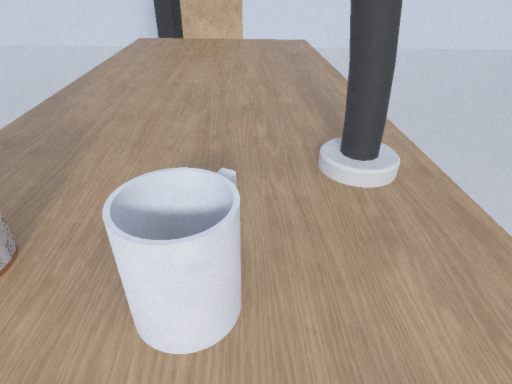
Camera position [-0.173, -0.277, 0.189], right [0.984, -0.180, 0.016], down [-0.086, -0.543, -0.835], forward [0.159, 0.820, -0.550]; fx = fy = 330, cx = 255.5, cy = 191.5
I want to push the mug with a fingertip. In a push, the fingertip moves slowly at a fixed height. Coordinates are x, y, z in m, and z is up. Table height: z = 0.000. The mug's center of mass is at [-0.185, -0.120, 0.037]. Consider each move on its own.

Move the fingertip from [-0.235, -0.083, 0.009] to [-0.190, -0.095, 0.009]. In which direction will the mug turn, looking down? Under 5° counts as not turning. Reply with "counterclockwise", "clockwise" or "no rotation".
clockwise

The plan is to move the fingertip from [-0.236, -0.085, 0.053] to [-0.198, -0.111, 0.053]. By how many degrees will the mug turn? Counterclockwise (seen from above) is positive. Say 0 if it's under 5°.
0

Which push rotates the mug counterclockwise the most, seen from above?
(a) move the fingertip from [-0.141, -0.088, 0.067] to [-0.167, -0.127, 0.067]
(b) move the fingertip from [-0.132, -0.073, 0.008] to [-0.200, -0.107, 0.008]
(b)

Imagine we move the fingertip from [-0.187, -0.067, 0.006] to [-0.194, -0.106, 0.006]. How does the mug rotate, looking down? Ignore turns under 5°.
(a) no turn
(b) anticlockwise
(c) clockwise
b

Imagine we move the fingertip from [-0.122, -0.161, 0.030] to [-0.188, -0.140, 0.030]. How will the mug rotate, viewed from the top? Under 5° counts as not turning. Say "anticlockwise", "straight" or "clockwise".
clockwise

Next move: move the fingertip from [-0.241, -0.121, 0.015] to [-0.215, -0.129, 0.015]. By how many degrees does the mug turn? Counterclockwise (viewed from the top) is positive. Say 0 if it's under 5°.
17

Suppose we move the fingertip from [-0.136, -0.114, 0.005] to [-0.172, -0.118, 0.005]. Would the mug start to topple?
No.
